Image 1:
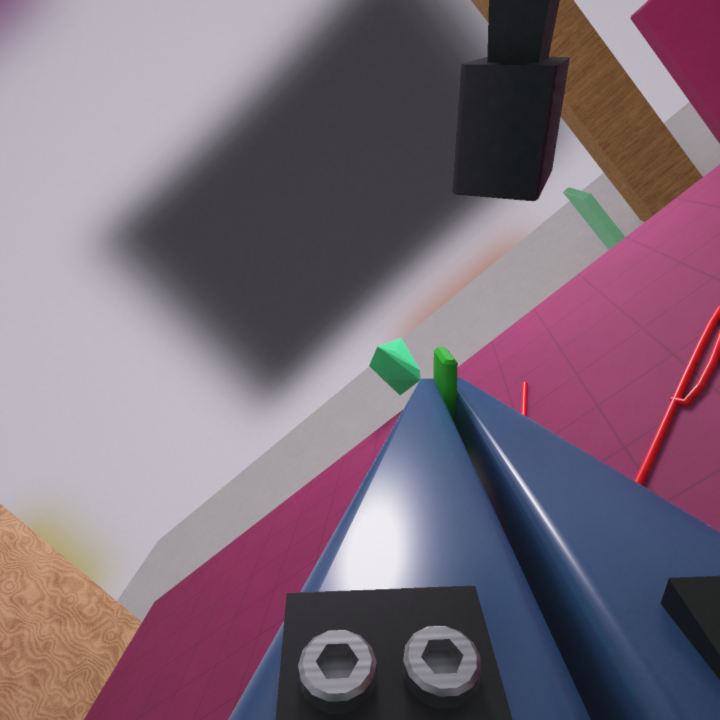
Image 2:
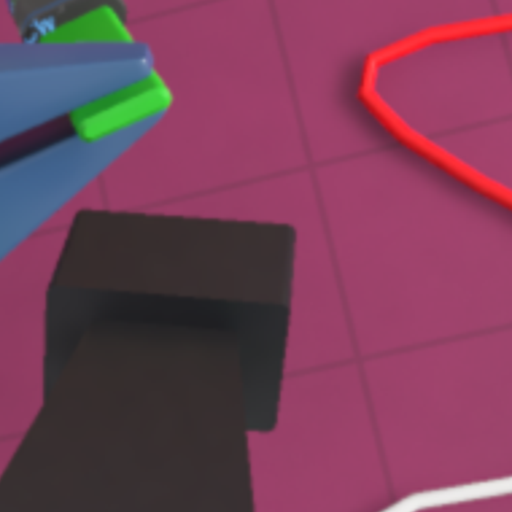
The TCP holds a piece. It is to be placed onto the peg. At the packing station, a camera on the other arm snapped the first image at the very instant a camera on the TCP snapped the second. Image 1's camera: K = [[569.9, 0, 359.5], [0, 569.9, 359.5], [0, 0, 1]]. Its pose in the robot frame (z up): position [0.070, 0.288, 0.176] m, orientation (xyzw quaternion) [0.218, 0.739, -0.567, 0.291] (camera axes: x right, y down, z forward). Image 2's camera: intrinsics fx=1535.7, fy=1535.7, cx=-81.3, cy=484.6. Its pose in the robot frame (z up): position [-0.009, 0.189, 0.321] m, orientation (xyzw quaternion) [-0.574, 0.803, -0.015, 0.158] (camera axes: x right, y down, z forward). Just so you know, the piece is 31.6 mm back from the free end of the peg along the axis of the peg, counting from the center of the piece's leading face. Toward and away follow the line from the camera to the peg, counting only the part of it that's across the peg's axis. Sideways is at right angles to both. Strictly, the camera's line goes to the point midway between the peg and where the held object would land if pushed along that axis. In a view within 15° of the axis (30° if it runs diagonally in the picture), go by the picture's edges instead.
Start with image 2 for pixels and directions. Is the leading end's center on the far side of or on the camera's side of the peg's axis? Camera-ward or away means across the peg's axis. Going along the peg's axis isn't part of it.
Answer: Far side
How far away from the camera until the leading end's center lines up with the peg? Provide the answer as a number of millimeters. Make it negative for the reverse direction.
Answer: -9
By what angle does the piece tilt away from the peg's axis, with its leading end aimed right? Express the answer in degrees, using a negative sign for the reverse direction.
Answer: +15
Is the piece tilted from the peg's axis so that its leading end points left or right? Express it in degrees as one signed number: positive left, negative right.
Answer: -15
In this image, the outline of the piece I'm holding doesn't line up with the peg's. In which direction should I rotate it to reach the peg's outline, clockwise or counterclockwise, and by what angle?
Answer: Counterclockwise, 24°.
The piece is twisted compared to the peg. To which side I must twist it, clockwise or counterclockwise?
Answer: Counterclockwise
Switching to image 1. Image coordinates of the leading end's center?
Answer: [505, 182]
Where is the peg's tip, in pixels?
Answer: [445, 352]
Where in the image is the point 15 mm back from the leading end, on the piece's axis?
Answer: [515, 88]
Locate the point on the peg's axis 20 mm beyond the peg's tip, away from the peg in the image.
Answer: [448, 248]
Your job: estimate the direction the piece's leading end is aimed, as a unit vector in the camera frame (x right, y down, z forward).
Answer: [0.01, 0.86, 0.51]
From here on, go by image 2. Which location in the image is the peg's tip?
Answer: [124, 116]
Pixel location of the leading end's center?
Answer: [179, 275]
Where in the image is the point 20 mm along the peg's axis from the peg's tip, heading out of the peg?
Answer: [149, 160]
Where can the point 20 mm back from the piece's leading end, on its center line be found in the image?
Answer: [160, 363]
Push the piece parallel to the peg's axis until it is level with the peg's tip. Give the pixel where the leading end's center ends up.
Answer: [137, 191]
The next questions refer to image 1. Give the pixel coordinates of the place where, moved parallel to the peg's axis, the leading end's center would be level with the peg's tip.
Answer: [496, 354]
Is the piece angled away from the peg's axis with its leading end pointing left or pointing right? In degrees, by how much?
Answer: 3° left
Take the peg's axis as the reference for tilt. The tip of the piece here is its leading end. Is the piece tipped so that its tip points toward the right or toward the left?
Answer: Its tip points toward the left.
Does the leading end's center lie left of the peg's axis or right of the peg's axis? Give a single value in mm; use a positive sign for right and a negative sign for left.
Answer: +10
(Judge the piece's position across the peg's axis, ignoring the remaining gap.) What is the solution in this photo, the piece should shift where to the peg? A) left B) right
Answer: A
